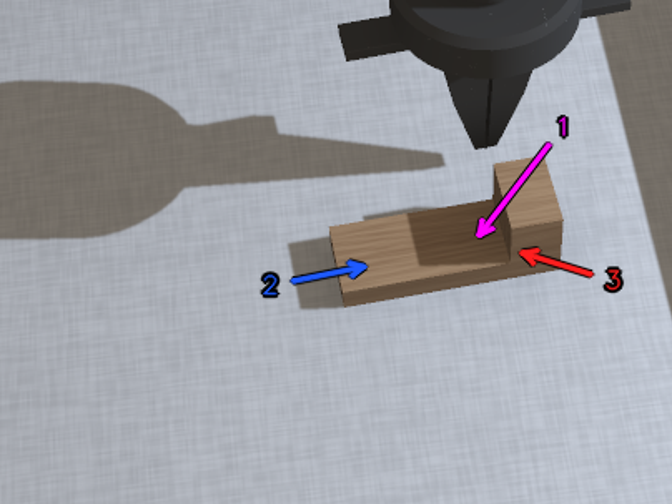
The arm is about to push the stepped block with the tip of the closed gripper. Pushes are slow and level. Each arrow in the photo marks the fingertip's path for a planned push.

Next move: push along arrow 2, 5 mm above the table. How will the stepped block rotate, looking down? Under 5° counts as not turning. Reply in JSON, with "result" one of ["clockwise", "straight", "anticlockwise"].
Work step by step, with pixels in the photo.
The push goes from (293, 280) to (363, 266).
In the photo, it goes mostly right.
The center of mass is at (471, 235). Projected to the push's height, it's at (471, 244).
The push's line passes through the center of mass.
Pushing right, through the center of mass, slides it with almost no turn.
Answer: {"result": "straight"}
